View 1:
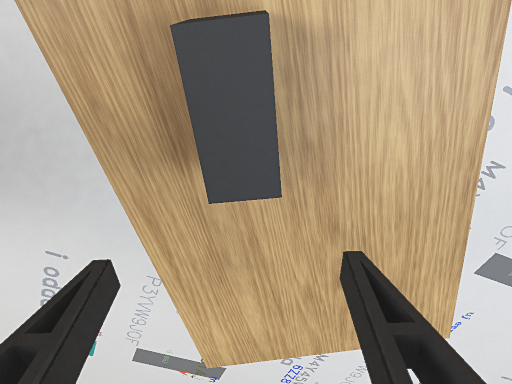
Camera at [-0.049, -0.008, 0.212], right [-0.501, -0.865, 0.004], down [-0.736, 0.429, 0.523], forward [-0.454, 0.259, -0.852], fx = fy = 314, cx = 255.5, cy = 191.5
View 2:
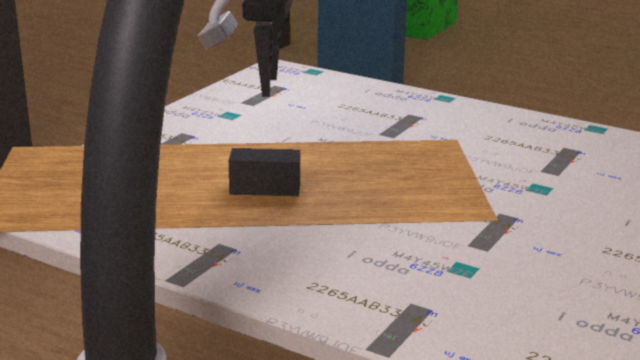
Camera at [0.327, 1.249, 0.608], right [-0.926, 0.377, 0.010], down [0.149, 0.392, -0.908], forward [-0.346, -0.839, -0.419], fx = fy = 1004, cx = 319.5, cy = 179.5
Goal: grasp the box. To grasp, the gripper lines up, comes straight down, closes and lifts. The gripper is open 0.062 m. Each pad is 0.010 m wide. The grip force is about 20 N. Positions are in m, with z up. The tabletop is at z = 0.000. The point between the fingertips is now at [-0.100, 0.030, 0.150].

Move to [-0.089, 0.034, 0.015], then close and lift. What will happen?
It's held firmly, and lifts cleanly.

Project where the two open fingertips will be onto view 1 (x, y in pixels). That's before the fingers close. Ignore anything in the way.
[179, 104] and [278, 100]

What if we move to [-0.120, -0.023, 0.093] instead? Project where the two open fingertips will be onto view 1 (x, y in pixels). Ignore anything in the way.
[297, 155] and [447, 149]

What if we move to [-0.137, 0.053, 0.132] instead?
[156, 315] and [312, 310]
